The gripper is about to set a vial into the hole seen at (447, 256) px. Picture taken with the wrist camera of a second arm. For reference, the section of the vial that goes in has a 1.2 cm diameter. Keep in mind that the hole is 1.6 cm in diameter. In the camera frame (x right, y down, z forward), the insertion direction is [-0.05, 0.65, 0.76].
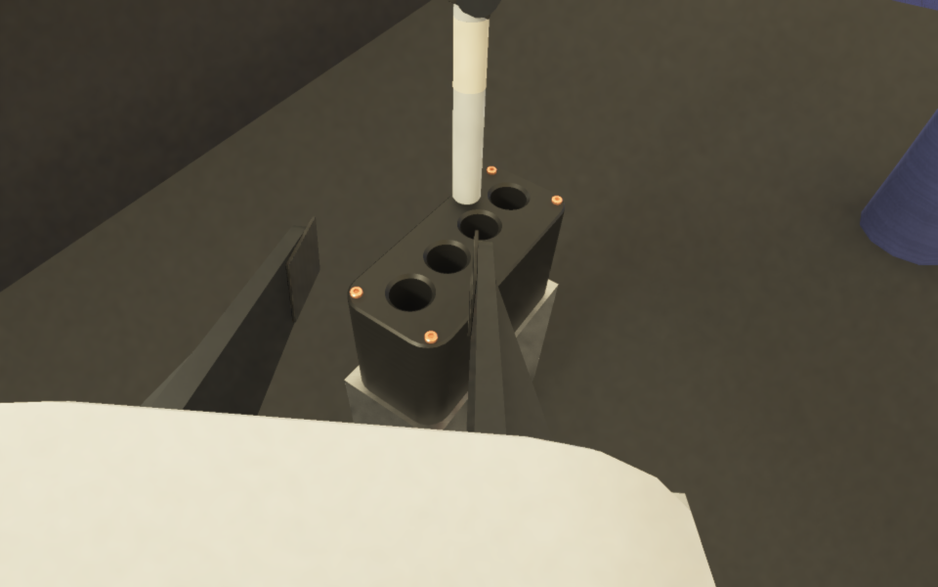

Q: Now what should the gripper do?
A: Tilt the vial's upper end 4° toward the viewer, pivoting on its tip. Move the vial 6.8 mm to the left and 35.6 mm toward the viewer. Then slide it straight in.
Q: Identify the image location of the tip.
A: x=466, y=196
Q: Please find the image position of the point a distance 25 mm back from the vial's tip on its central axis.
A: x=467, y=145
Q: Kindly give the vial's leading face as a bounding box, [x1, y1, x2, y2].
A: [454, 189, 479, 204]
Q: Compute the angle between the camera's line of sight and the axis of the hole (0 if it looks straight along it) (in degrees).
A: 44
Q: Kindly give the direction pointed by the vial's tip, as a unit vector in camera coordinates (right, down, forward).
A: [-0.02, 0.70, 0.71]
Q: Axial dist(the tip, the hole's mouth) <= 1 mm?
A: Yes
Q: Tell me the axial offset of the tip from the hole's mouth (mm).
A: 0.6
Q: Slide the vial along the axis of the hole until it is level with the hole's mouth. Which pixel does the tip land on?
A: x=466, y=197
